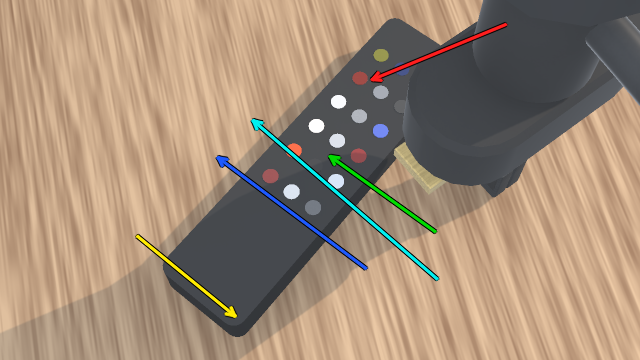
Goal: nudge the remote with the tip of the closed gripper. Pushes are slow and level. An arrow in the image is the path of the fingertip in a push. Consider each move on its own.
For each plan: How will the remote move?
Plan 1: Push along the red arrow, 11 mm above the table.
It slides, and turns counterclockwise by about 5° (seen from above).
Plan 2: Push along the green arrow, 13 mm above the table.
It slides, and turns counterclockwise by about 10° (seen from above).
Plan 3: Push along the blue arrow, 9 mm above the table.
It slides, and turns clockwise by about 45° (seen from above).
